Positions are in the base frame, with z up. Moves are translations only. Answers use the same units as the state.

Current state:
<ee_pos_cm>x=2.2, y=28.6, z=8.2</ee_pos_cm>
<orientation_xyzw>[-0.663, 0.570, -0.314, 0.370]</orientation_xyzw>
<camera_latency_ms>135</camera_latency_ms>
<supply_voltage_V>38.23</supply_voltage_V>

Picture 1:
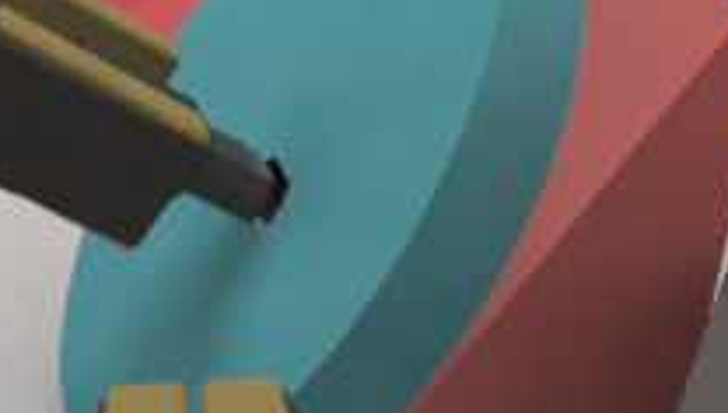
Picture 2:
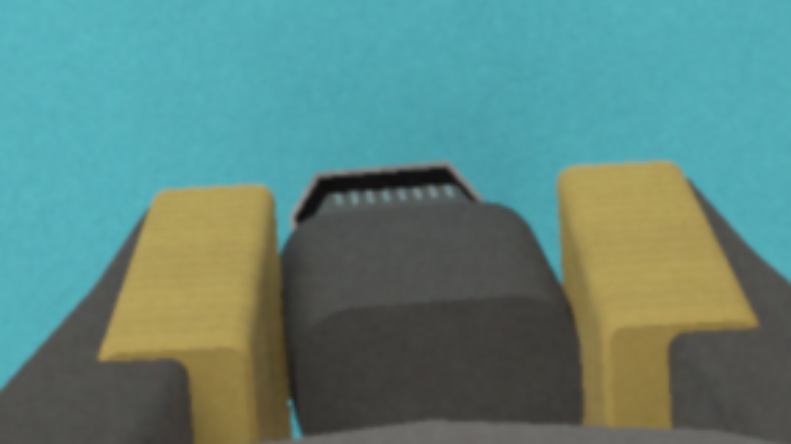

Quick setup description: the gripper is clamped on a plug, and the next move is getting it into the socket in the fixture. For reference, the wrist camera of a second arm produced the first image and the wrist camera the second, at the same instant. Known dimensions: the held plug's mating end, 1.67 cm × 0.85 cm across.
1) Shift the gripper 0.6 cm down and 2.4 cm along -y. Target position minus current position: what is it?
x=0.0, y=-2.4, z=-0.6
